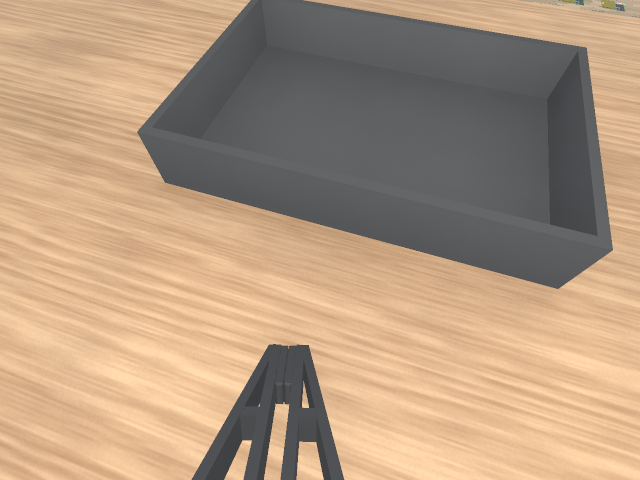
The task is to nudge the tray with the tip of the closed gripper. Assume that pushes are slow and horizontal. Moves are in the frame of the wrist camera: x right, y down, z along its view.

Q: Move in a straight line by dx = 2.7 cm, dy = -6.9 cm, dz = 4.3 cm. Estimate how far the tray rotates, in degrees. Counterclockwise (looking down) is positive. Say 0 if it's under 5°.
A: 0

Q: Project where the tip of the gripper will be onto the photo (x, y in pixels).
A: (358, 167)
